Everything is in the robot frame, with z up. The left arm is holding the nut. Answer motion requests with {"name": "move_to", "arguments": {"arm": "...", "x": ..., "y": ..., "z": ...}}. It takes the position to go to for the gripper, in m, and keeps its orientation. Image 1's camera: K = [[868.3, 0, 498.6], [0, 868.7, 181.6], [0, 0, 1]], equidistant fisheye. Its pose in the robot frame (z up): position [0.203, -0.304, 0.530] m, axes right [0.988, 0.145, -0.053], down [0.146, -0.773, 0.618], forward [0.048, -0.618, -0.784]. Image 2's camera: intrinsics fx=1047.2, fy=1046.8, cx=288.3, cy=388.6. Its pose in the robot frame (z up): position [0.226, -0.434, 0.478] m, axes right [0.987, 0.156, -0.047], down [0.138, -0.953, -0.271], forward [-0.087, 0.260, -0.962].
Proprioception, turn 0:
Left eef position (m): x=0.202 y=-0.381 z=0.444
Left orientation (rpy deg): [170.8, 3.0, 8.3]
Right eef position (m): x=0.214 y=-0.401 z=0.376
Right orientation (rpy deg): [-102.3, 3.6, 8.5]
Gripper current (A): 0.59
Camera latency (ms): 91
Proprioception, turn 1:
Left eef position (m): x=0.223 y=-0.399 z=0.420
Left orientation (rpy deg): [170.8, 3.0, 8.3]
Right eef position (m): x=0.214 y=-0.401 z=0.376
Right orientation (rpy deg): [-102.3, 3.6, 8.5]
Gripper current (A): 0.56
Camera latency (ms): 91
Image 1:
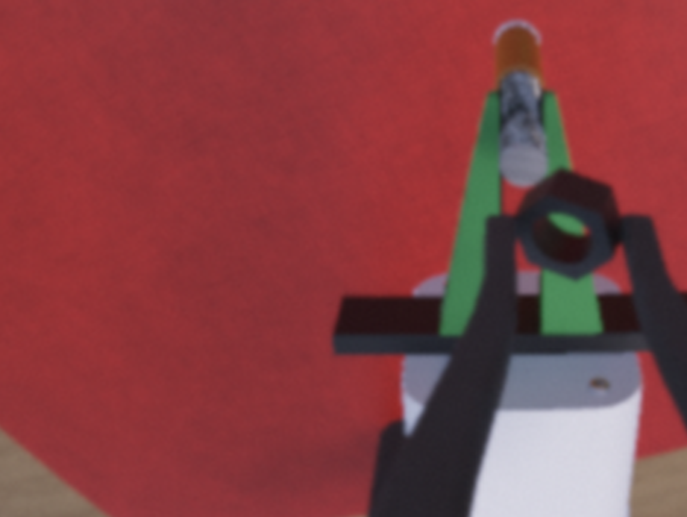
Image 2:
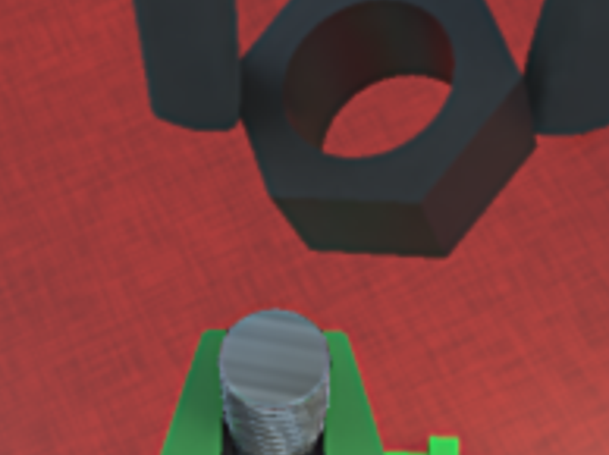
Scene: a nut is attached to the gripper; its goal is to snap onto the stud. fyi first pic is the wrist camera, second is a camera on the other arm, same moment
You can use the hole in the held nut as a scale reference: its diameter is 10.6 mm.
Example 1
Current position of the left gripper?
x=0.223 y=-0.399 z=0.420
